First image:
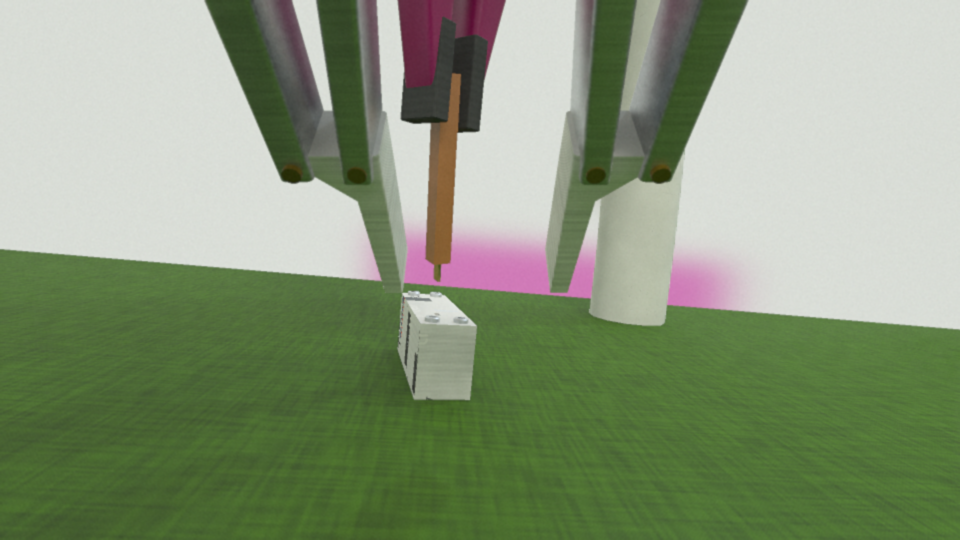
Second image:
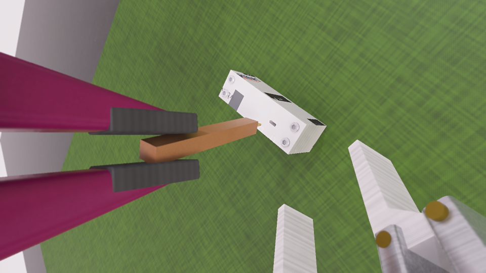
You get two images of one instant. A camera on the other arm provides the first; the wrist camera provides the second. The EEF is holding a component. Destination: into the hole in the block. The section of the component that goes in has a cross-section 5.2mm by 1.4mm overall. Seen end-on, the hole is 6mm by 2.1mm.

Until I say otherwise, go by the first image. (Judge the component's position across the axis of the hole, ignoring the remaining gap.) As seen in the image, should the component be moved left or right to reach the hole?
Right

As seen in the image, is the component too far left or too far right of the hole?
Too far left

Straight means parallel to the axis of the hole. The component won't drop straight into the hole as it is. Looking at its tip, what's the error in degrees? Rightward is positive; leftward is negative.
+2°

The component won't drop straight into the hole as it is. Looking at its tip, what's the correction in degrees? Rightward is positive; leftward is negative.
-2°

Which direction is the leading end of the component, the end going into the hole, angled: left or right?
right

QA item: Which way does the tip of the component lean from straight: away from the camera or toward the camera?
The tip leans 11° away from the camera.
